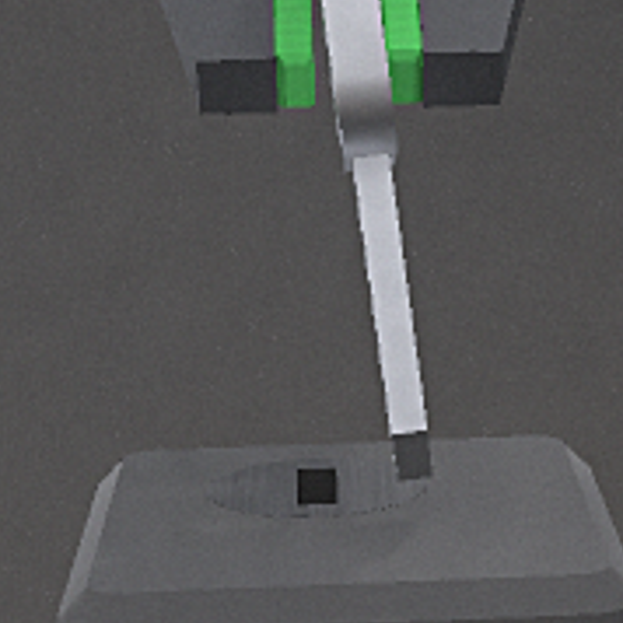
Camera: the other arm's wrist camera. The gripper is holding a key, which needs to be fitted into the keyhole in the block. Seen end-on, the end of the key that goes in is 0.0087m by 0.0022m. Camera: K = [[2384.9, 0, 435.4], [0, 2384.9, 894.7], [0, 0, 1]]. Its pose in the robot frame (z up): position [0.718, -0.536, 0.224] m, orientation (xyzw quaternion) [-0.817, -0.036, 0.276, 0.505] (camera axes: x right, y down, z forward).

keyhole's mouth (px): (317, 486)
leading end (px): (414, 478)
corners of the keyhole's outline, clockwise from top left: (298, 469), (336, 468), (337, 504), (297, 506)
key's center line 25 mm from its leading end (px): (355, 62)
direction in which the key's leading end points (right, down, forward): [0.14, 0.96, 0.22]
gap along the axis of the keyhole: 3 mm
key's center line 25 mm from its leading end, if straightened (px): (401, 57)
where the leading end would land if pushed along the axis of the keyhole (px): (416, 517)
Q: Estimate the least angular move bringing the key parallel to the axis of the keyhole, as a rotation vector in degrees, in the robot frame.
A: [8, 10, -4]
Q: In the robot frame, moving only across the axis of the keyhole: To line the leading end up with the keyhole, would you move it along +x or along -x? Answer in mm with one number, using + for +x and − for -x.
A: -8
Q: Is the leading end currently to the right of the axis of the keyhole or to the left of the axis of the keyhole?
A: right
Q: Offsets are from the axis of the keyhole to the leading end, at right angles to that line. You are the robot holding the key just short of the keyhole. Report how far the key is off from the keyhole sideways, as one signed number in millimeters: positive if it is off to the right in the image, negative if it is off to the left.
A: +6 mm
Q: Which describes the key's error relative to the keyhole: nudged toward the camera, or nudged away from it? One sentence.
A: It's nudged toward the camera.
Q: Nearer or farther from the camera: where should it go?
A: farther
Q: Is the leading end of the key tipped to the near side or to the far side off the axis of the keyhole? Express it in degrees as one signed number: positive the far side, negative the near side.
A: -12
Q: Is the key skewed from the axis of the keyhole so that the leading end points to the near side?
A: yes
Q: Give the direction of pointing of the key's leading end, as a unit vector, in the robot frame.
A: [-0.20, -0.24, -0.95]
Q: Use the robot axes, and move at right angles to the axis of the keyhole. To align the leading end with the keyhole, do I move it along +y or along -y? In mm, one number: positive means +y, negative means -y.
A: 5
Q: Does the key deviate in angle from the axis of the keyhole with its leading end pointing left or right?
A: right
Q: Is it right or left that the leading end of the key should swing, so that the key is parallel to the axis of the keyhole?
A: left
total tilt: 13 deg
